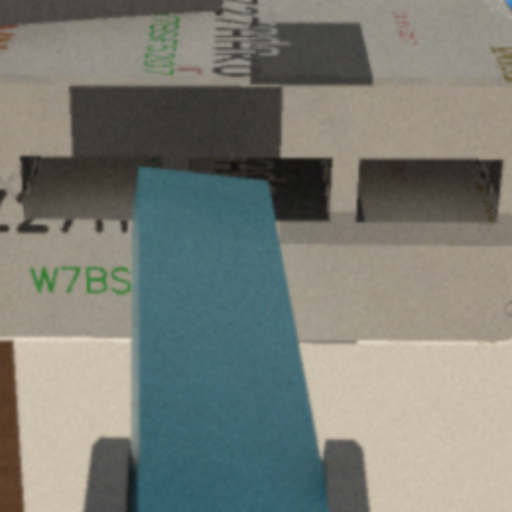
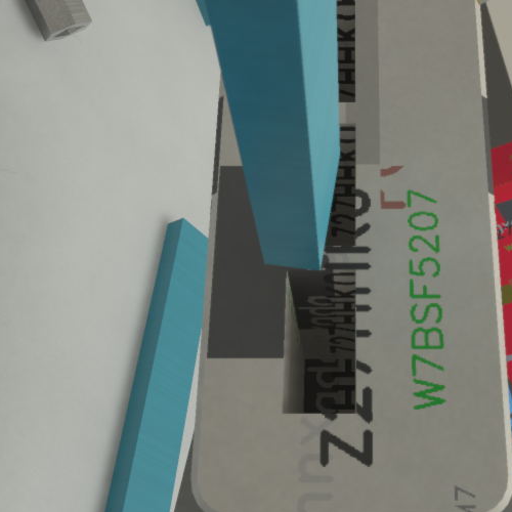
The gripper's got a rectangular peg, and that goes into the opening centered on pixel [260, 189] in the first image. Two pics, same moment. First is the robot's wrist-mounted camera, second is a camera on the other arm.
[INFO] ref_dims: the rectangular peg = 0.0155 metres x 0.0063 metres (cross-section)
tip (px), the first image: (199, 198)
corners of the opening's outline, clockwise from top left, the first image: (189, 157), (332, 158), (329, 221), (189, 220)
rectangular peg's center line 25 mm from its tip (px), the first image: (207, 289)
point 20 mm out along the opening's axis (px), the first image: (262, 256)
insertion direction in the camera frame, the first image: [0.03, -0.51, 0.86]
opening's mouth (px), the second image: (322, 182)
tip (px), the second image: (303, 207)
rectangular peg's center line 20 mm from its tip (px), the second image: (291, 98)
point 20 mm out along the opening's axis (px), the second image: (316, 89)
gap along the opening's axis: 7.5 mm
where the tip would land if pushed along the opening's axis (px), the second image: (306, 234)
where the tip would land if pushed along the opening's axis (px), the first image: (201, 175)
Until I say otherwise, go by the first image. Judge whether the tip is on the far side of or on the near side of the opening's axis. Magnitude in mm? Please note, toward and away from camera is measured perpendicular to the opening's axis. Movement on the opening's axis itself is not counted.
1.9 mm to the near side
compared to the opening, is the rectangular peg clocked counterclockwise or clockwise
clockwise
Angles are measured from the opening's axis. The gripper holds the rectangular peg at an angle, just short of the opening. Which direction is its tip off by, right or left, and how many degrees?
Left, 3 degrees
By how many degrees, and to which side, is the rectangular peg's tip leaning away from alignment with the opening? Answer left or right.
3 degrees, left
